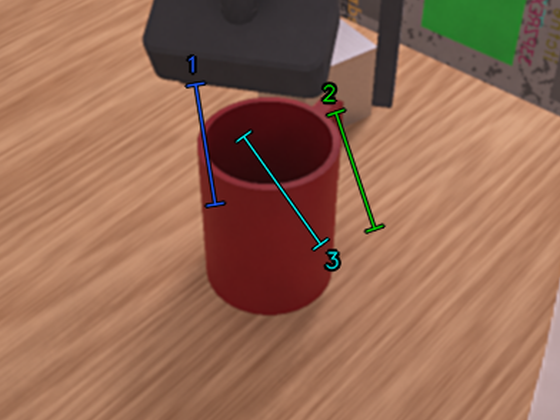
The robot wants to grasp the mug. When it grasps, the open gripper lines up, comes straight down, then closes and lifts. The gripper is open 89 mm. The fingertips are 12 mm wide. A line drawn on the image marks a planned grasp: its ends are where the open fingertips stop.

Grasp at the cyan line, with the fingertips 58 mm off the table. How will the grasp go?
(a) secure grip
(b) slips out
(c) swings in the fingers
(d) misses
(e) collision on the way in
a
